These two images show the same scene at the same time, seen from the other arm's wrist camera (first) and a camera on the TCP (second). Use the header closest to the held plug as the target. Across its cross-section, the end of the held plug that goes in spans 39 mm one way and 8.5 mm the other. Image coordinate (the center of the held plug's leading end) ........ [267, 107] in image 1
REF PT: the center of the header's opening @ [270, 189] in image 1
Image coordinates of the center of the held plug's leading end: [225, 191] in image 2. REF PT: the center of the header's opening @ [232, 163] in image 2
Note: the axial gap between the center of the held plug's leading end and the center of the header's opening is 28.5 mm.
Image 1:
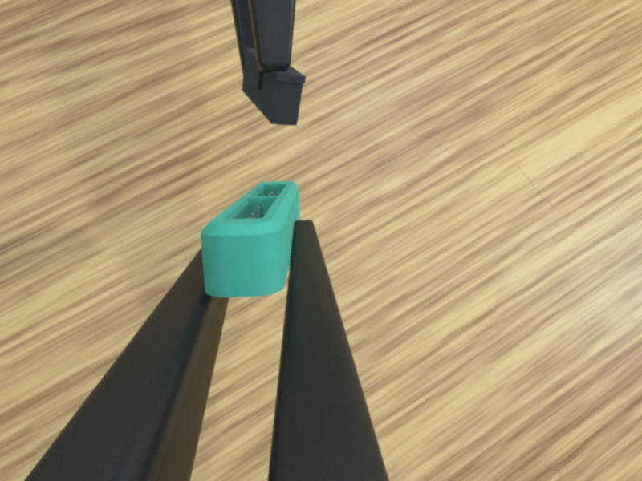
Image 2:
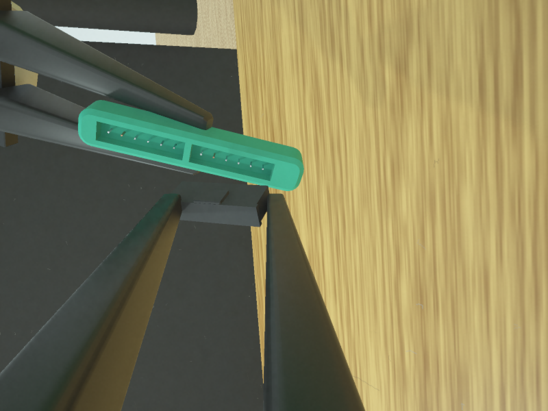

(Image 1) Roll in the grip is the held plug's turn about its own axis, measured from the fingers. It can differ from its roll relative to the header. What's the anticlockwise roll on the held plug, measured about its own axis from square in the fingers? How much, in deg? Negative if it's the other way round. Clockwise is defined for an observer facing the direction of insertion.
9.1

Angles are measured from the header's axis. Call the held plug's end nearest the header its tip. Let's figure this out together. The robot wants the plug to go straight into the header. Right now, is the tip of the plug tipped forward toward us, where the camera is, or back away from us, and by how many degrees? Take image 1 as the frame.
Back away from us, 18.1 degrees.

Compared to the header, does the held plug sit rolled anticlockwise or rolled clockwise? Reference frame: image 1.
anticlockwise

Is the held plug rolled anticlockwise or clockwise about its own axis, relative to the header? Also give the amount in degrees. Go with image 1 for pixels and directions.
anticlockwise, 22.7 degrees

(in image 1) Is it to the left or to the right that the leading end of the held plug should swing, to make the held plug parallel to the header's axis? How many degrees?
right, 9.4 degrees

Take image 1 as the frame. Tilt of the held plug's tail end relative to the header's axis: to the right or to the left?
right
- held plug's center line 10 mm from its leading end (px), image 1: [270, 77]
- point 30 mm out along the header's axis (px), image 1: [266, 102]
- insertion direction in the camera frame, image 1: [0.03, 0.98, 0.21]
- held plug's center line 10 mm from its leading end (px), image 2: [215, 205]
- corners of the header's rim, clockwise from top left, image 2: [191, 144], [275, 164], [270, 181], [188, 162]
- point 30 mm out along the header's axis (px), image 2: [226, 192]
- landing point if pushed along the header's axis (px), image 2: [231, 163]
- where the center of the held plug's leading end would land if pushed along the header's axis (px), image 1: [270, 189]
